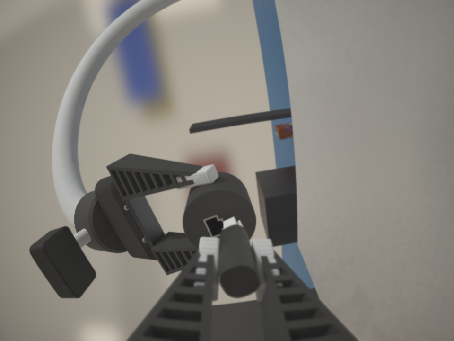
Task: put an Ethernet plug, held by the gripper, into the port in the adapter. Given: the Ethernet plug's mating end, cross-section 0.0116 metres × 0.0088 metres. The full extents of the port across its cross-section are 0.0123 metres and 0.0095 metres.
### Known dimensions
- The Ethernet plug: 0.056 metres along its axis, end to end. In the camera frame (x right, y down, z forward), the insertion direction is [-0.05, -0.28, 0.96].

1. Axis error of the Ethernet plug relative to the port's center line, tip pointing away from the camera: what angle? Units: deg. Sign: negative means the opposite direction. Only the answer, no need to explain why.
8
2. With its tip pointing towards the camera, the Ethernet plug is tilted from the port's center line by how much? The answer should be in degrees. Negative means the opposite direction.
-8
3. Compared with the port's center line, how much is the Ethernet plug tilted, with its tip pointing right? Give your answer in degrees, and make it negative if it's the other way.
1
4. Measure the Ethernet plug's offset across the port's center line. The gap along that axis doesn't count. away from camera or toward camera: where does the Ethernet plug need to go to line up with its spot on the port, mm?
away from camera, 3 mm
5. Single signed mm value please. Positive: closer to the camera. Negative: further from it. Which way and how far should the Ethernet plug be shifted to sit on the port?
-3
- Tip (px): [232, 227]
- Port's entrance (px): [214, 226]
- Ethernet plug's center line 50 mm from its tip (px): [238, 273]
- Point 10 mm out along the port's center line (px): [214, 235]
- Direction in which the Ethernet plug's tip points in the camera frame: [-0.02, -0.14, 0.99]
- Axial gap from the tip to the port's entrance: 7 mm
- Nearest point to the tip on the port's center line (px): [214, 232]
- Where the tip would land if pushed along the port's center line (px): [232, 221]
